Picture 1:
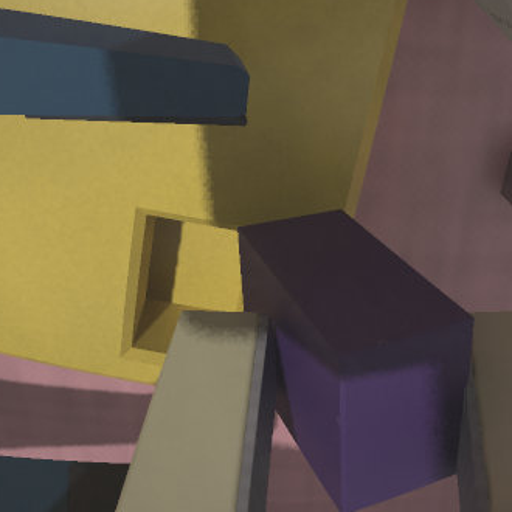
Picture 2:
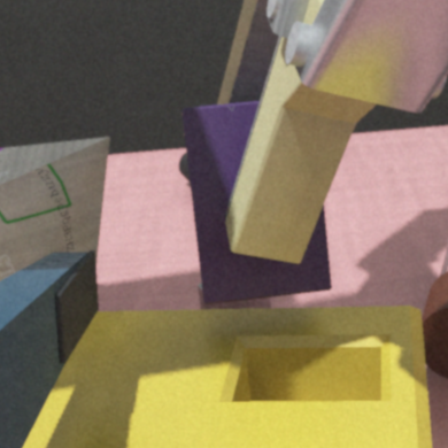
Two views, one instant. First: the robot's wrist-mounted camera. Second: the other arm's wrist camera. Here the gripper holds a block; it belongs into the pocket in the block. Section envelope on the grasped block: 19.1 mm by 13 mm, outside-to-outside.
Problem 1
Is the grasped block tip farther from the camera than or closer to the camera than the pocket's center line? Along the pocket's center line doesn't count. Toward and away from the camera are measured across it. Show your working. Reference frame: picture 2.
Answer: Picture 2: tip at (264, 290), pocket at (308, 366)
Picture 1: tip at (292, 287), pocket at (190, 299)
Let g be the gap along the axis, d the offset away from picture 2's camera, and s the offset to the right in picture 2
s ≈ -5.6 mm
In picture 2 it looks 12.0 mm out along the axis: 0.84 g + 0.54 d + 0.01 s = 12.0
In picture 1 it looks 12.0 mm across the axis (right is positive): 0.99 d + 0.16 s = 12.0
Solving: g = 6.0 mm, d = 13.0 mm
Answer: Farther
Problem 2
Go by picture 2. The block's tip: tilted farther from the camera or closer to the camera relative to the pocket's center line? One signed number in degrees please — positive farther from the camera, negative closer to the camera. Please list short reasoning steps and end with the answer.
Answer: If it were straight, the block would be seen about 62° from end-on
It's seen about 80° from end-on
Its tail end leans 80 - 62 = 18° farther from the camera, so its tip points closer to the camera
Answer: -18
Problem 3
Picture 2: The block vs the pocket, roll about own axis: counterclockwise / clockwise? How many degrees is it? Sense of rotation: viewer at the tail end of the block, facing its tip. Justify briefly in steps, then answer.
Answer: Across its tip, its midline runs from (203, 298) to (325, 283)
Matched to the pocket, that would run from (204, 295) to (325, 286)
So it's rolled about 13° counterclockwise
Answer: Counterclockwise, 13°
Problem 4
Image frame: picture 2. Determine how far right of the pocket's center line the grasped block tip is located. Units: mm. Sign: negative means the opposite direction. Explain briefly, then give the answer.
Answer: Tip at (264, 290), pocket at (308, 366)
Gap along the axis ≈ 6.0 mm
Pushed straight in, it lands at (267, 324)
Its miss has a component of 37.0 px left
Scale that way ≈ 6.62 px/mm
Offset = 37.0 / 6.62 = 5.6 mm
Answer: -5.6
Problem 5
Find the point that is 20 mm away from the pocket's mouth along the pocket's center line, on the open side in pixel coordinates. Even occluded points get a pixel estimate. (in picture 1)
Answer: (175, 387)
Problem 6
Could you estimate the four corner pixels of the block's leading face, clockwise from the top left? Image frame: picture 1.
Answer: (236, 225), (339, 207), (341, 339), (247, 362)
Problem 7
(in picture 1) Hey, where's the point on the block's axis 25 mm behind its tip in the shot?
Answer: (389, 403)
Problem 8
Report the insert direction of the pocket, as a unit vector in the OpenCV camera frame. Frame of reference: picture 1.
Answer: [-0.14, -0.27, 0.95]
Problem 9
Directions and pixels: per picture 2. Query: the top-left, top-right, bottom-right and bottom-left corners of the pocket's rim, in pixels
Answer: (244, 340), (380, 338), (380, 395), (230, 396)
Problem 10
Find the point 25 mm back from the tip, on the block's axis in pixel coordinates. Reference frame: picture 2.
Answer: (247, 128)
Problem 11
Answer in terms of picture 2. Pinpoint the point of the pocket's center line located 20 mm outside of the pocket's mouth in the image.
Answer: (299, 241)
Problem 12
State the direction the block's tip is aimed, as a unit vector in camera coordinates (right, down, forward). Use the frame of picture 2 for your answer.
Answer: [0.10, 0.98, 0.14]
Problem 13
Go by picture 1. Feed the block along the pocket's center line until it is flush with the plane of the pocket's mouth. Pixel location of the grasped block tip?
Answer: (290, 266)
